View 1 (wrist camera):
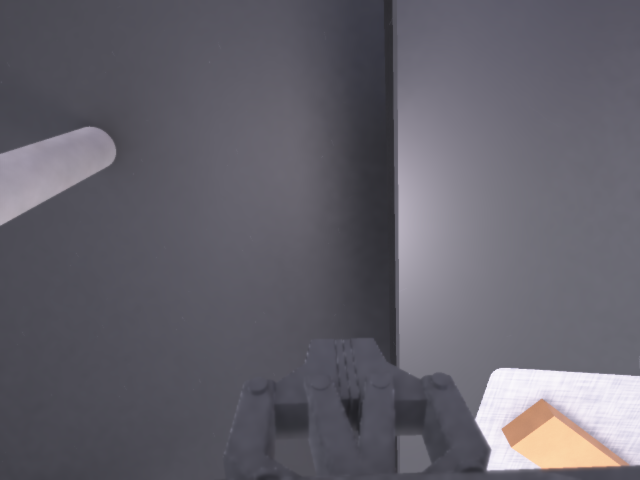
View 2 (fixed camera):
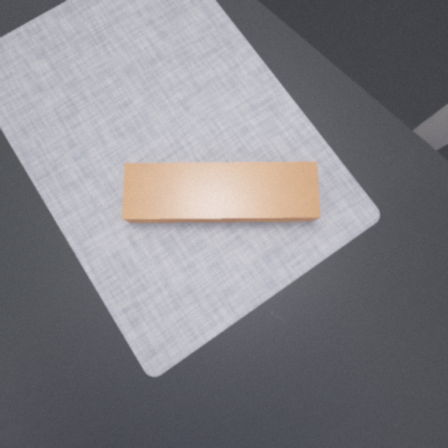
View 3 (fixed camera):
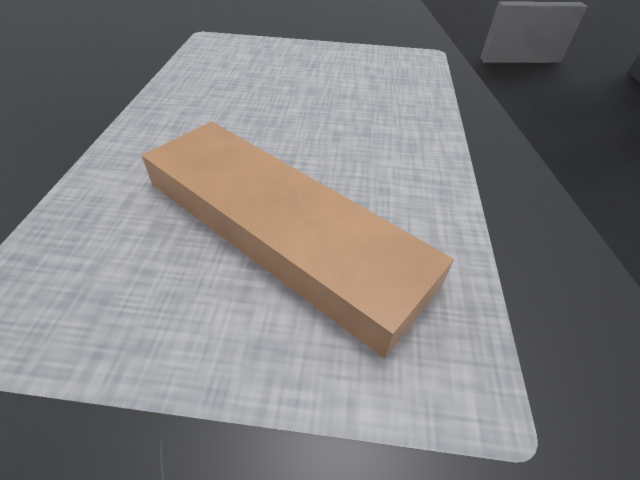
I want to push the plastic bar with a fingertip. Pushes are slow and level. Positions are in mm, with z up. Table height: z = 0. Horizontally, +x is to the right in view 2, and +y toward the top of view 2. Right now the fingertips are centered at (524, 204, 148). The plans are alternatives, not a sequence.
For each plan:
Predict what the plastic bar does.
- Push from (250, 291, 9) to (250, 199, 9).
It slides, and turns clockwise by about 50° (seen from above).
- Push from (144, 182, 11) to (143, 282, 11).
It slides, and turns clockwise by about 45° (seen from above).
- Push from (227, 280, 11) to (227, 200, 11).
It slides, and turns clockwise by about 50° (seen from above).
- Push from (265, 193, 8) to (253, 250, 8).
It slides, and turns counterclockwise by about 30° (seen from above).
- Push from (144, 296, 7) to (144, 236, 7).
It slides, and turns counterclockwise by about 25° (seen from above).
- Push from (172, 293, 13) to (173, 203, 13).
It slides, and turns counterclockwise by about 45° (seen from above).
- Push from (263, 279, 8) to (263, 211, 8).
It slides, and turns clockwise by about 40° (seen from above).
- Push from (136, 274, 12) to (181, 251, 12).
It slides, and turns counterclockwise by about 15° (seen from above).
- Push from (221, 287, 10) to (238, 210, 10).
It slides, and turns clockwise by about 45° (seen from above).
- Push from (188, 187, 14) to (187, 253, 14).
It slides, and turns clockwise by about 35° (seen from above).
